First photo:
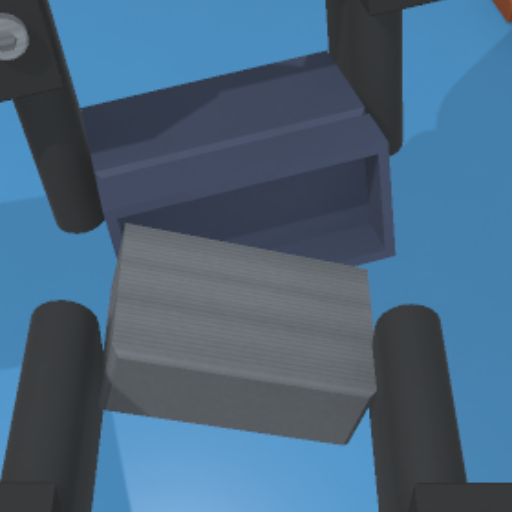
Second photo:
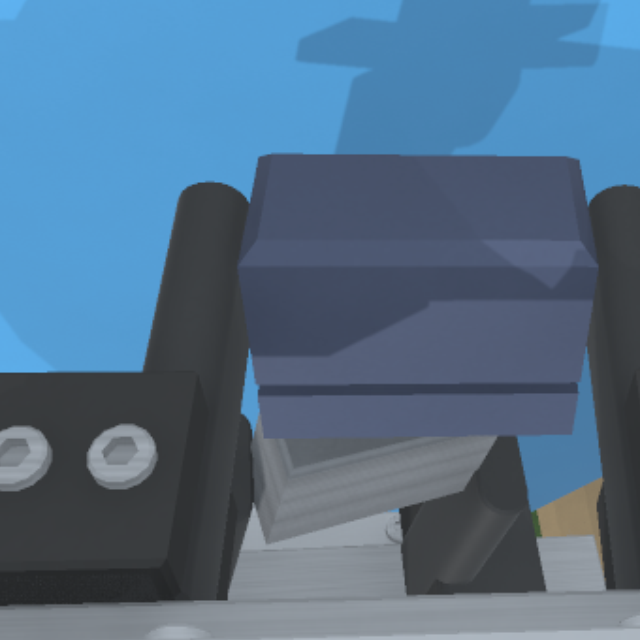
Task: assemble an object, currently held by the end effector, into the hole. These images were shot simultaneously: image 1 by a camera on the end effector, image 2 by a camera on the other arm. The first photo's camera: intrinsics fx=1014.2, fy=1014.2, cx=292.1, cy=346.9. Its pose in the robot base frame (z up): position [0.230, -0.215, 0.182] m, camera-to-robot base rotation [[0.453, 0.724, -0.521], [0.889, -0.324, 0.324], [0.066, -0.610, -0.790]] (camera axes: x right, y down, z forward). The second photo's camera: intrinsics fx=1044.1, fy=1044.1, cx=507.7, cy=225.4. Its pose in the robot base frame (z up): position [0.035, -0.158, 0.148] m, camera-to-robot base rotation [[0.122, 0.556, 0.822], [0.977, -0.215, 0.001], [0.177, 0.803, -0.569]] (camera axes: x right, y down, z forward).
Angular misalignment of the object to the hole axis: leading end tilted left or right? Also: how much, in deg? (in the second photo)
14° right
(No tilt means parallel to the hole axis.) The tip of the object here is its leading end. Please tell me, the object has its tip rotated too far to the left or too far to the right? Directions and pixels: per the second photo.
Too far to the right.
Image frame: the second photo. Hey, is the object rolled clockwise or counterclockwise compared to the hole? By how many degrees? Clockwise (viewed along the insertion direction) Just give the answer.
22° clockwise
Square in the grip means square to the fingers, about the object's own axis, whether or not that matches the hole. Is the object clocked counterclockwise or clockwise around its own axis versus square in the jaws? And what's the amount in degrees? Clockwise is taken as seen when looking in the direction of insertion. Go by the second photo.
14° clockwise
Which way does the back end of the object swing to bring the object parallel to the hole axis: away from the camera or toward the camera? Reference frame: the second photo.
toward
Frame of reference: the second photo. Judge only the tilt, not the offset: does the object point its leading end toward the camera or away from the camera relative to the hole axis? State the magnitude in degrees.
8° toward
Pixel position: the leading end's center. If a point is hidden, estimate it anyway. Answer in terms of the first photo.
(238, 273)
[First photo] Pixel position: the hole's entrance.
(258, 235)
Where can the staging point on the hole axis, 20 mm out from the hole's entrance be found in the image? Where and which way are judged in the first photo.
(298, 331)
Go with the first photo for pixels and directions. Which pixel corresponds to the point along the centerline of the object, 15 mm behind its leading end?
(237, 368)
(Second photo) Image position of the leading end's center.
(388, 410)
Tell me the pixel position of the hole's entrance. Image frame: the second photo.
(420, 378)
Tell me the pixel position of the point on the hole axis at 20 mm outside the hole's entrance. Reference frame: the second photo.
(419, 474)
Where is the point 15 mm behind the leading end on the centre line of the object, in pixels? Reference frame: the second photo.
(364, 466)
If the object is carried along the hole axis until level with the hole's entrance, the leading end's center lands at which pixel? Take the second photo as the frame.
(387, 377)
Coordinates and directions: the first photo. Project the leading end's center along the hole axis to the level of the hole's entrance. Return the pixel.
(227, 244)
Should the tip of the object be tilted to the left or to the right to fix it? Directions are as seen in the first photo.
The tip should be tilted to the left.
